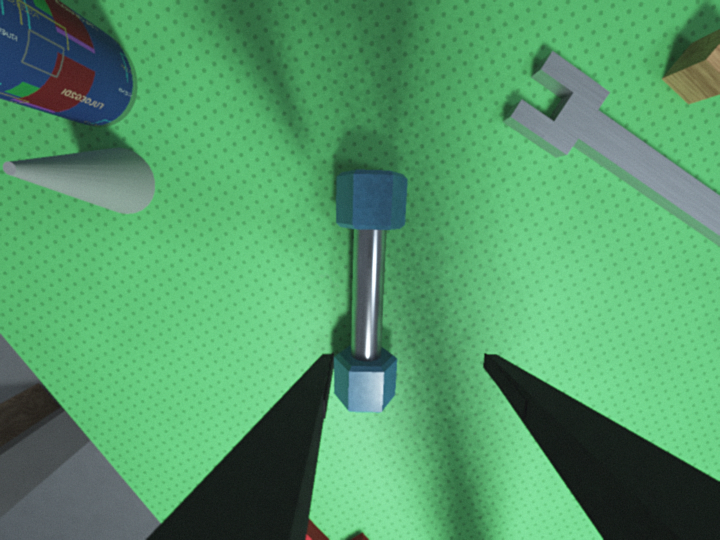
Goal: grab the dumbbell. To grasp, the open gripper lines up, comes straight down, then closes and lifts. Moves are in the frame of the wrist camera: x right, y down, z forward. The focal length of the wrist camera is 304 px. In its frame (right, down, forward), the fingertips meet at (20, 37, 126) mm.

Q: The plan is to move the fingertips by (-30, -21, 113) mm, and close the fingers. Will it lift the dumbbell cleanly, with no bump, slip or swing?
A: Yes
